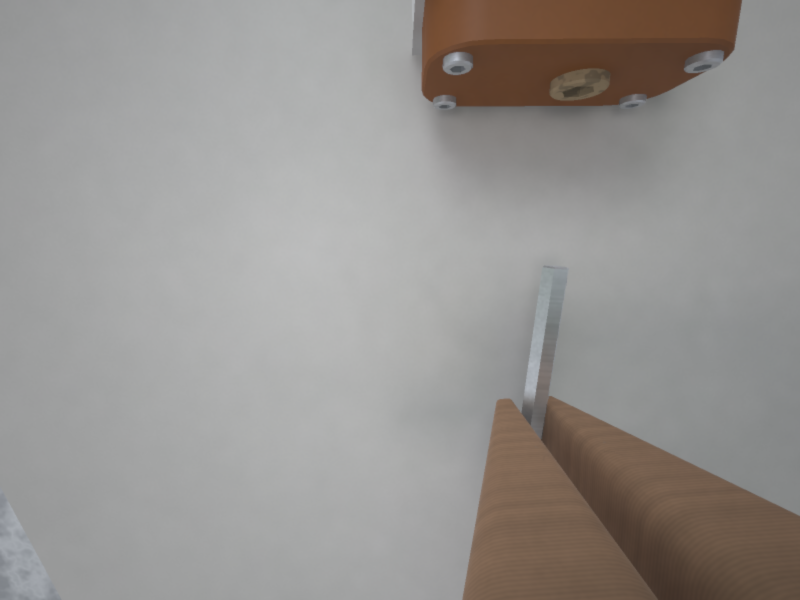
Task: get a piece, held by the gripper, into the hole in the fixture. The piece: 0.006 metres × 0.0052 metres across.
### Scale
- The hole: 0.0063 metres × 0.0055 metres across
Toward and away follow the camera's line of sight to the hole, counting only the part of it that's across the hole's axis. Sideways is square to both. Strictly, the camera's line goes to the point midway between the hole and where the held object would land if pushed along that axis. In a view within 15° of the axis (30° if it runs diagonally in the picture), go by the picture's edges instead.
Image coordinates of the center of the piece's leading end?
(555, 266)
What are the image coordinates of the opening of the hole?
(578, 91)
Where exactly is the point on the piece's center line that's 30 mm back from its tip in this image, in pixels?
(536, 392)
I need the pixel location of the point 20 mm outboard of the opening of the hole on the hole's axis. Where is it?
(569, 195)
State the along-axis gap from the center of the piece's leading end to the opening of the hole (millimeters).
35.1 mm
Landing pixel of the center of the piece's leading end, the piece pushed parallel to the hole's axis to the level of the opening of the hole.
(570, 92)
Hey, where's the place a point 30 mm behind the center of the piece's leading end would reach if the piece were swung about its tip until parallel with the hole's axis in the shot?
(545, 392)
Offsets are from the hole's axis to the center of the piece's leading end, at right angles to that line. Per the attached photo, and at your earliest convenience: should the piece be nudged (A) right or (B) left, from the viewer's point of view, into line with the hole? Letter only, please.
A
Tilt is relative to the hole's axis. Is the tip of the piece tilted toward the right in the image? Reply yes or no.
yes
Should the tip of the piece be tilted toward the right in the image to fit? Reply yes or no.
no
